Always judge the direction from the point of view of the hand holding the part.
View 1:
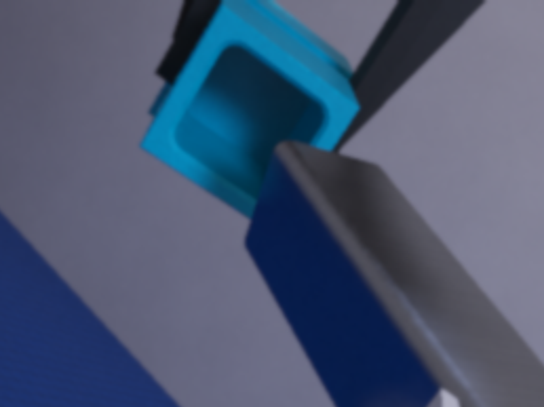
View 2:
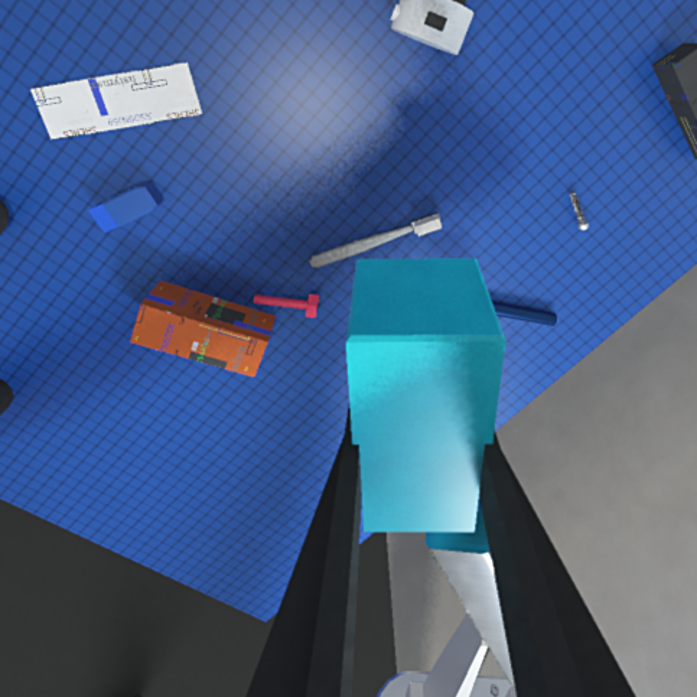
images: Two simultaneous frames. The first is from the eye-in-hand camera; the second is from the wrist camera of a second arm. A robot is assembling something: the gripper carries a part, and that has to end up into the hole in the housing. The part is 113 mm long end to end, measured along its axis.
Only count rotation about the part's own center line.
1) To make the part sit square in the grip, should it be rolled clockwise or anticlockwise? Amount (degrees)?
Clockwise, 15 degrees
